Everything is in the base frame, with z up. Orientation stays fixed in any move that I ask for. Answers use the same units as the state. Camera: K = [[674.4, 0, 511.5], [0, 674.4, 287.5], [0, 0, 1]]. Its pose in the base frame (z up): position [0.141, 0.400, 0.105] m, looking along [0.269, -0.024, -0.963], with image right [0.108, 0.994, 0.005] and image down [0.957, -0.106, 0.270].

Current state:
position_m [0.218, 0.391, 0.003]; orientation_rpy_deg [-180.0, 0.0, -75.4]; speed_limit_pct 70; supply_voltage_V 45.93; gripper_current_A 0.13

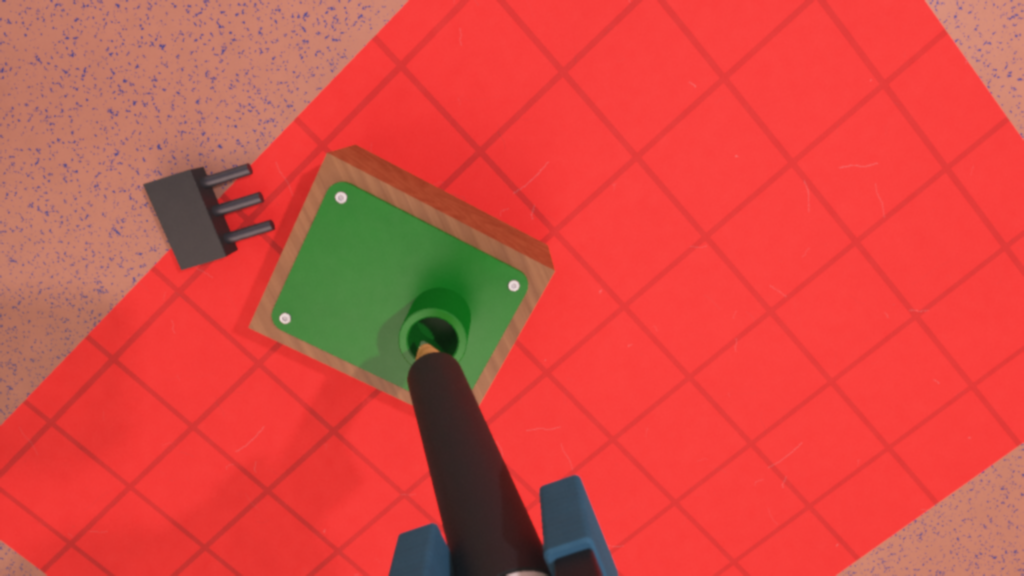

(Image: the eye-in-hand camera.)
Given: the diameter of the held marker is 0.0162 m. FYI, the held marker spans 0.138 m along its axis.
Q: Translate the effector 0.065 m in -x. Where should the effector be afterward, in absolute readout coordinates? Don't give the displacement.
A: [0.153, 0.391, 0.003]
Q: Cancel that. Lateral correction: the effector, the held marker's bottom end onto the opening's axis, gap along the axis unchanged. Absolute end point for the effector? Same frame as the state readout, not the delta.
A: [0.218, 0.394, 0.003]
